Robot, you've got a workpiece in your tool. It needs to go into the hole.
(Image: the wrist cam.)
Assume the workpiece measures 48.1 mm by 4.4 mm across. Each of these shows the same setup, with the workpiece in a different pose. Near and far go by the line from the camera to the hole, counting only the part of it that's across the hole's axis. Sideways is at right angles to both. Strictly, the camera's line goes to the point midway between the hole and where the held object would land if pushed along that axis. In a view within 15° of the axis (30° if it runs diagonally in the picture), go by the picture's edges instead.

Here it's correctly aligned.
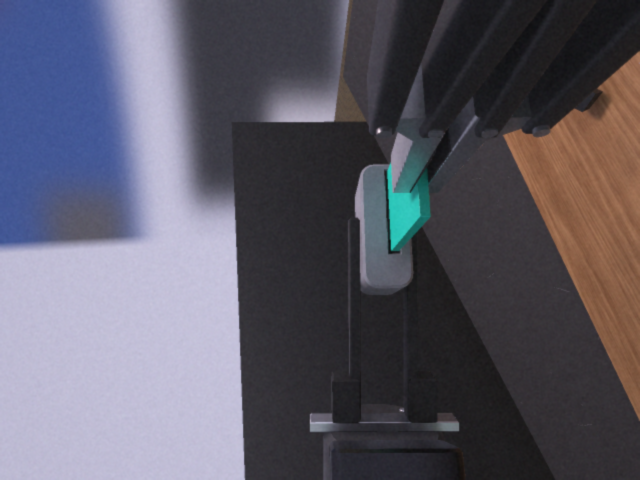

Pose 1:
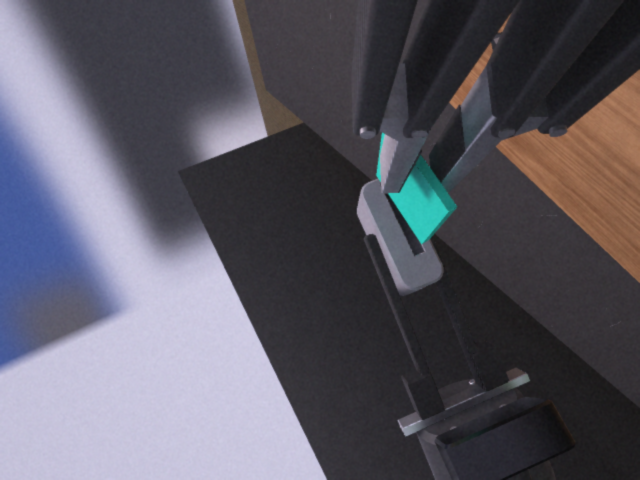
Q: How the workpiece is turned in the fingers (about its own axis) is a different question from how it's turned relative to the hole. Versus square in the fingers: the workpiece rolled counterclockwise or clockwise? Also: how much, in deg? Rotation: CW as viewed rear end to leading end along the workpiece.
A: 29° counterclockwise

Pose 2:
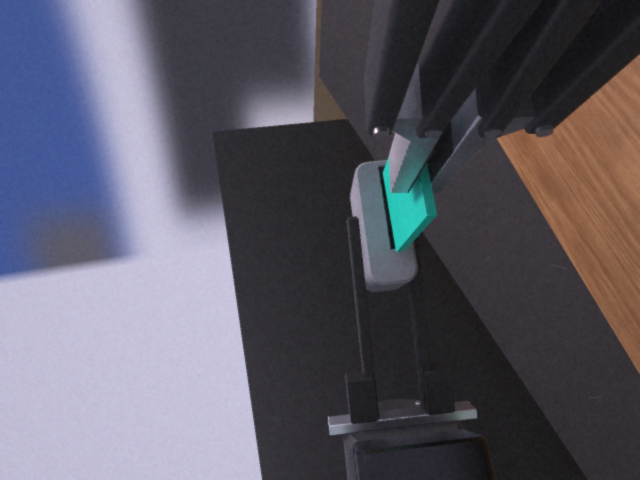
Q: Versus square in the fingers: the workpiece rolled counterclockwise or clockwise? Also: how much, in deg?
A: 6° counterclockwise

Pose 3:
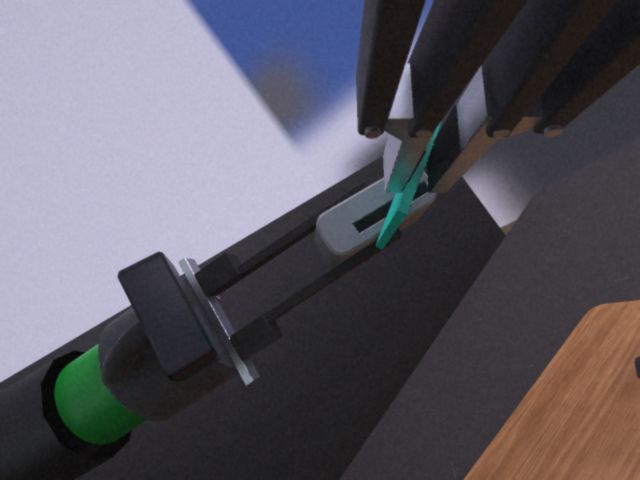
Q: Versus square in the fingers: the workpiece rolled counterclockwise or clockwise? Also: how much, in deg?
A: 23° clockwise
